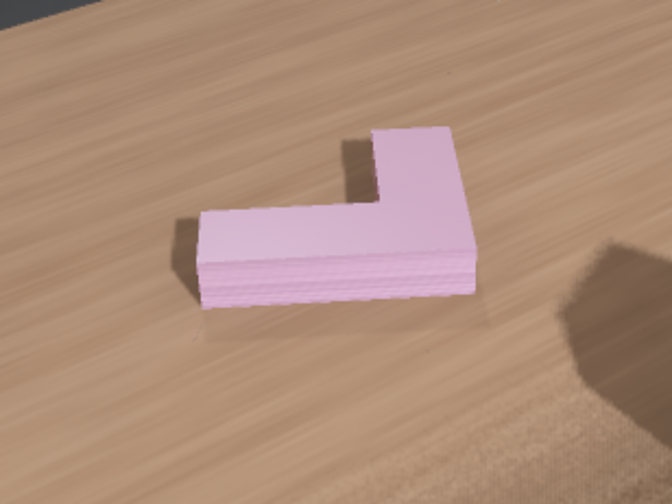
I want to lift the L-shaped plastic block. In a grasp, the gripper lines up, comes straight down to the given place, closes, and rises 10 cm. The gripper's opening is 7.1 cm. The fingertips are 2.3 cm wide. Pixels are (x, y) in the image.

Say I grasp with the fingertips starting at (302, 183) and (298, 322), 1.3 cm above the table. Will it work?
Yes
